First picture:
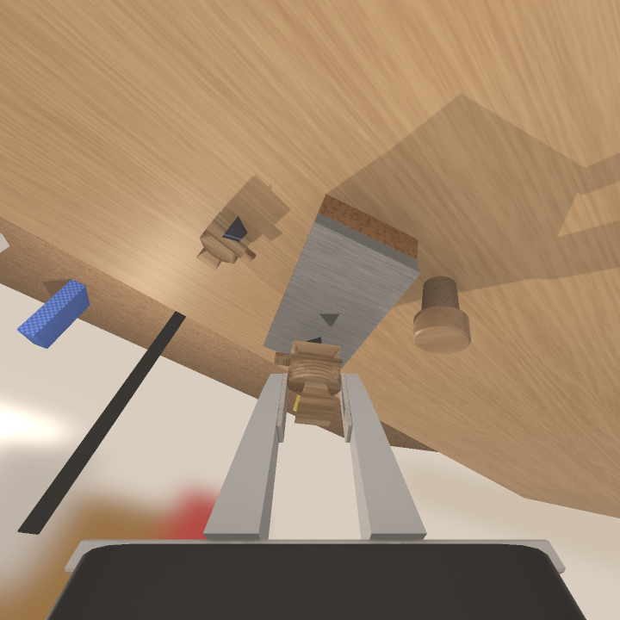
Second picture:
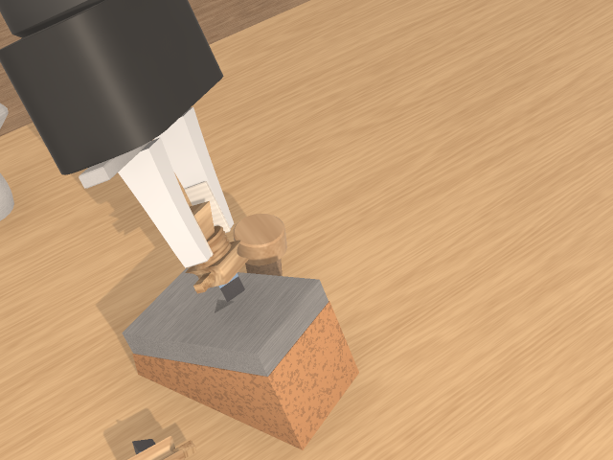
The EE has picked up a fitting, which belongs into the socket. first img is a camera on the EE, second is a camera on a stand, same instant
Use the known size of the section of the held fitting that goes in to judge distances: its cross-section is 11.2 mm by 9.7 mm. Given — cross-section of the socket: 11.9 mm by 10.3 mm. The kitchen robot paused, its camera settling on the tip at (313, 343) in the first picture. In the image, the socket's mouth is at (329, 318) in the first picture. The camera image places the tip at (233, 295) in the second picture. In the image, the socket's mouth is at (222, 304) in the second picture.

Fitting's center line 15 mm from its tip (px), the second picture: (219, 268)
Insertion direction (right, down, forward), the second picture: [0.33, 0.81, 0.48]

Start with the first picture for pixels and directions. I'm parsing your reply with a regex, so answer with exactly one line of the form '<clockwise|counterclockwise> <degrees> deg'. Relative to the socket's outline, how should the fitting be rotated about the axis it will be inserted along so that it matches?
clockwise 13.5 deg

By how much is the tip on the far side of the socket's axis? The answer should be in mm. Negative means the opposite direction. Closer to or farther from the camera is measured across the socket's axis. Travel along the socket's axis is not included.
+12.7

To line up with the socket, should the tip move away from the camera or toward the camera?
Toward

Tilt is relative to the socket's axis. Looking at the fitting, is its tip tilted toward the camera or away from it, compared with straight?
away

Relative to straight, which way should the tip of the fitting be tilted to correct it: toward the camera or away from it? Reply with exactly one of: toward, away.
toward
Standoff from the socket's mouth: 9.3 mm

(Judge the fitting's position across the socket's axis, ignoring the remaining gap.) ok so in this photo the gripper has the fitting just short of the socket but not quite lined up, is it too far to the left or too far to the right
too far to the left

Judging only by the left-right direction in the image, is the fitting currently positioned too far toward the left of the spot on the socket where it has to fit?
Yes
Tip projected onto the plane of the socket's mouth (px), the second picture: (240, 310)
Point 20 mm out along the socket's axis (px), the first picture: (325, 343)
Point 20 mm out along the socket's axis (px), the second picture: (206, 272)
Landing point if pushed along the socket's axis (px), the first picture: (316, 332)

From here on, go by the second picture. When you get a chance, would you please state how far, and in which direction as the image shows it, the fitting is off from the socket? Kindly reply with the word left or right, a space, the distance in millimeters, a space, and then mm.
right 6.7 mm

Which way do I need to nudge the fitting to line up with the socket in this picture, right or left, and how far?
Left, 6.7 mm
